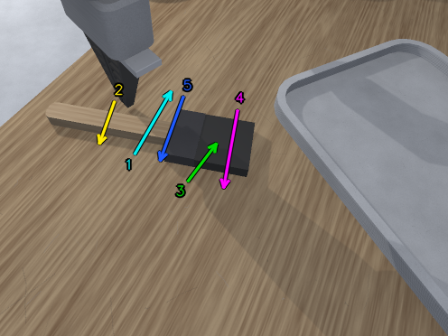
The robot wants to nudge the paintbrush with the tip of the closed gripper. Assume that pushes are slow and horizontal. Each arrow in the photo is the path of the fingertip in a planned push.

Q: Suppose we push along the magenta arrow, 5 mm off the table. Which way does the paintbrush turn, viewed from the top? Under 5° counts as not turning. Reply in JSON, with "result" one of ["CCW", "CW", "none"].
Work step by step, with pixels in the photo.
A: The push goes from (237, 110) to (223, 187).
In the photo, it goes mostly down.
The center of mass is at (169, 134).
The push's line passes right of the center of mass.
Pushing down, right of the center of mass, turns it clockwise.
Answer: {"result": "CW"}
